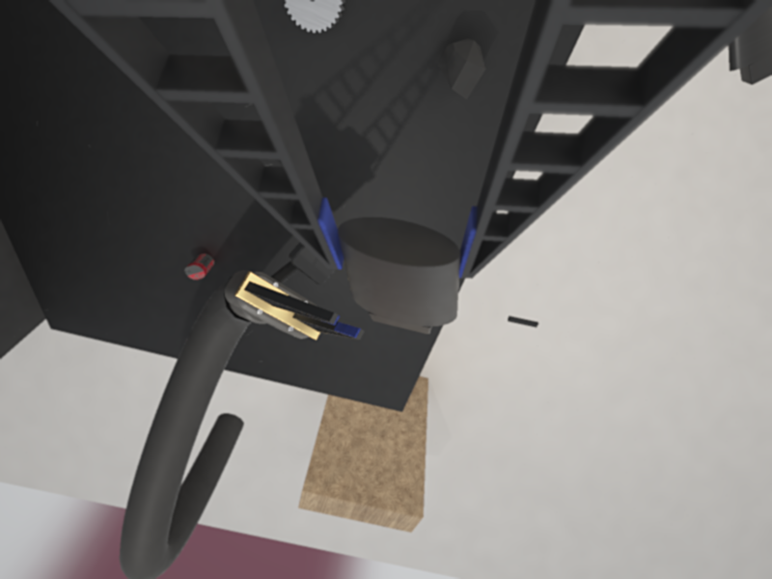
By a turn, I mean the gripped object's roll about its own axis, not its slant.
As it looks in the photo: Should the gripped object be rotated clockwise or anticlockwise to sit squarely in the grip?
Anticlockwise
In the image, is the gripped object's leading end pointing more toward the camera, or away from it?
Away
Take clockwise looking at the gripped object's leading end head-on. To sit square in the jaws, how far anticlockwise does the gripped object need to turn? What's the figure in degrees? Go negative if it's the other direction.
-9
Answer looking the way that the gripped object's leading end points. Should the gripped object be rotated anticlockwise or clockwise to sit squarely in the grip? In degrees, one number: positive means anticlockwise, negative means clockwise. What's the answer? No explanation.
9
